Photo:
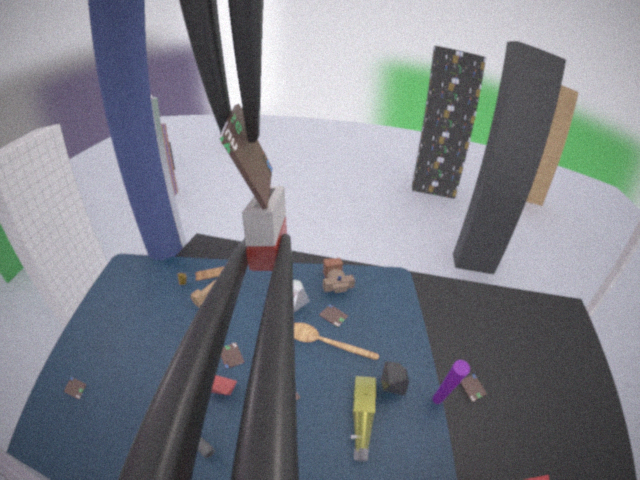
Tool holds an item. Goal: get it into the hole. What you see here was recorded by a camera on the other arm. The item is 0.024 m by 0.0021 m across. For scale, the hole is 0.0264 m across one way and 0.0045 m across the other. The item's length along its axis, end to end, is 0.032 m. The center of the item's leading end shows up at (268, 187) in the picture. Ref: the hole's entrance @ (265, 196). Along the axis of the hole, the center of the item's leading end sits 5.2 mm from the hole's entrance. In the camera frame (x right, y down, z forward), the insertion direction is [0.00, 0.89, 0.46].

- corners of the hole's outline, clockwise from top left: (266, 188), (276, 187), (264, 207), (252, 208)
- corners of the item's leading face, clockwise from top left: (268, 170), (272, 168), (268, 208), (262, 210)
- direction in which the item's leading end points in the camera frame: [0.28, 0.59, 0.76]
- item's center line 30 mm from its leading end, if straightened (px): (264, 109)
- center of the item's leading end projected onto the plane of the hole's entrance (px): (269, 200)

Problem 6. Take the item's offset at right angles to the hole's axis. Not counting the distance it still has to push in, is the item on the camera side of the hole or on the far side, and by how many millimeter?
On the camera side, 5.4 mm.

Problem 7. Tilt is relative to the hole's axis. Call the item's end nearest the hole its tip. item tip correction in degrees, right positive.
-21

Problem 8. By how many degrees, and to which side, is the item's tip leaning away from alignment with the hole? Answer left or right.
21 degrees, right

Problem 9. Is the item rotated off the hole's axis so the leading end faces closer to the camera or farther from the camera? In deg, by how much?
farther, 21°

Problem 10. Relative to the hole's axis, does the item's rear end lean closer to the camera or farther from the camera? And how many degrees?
closer, 21°

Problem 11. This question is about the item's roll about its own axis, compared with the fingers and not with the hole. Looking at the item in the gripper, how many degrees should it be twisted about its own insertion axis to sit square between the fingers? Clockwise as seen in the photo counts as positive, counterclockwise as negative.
4°

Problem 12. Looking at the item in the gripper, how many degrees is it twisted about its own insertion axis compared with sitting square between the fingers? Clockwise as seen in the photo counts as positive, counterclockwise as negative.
-4°
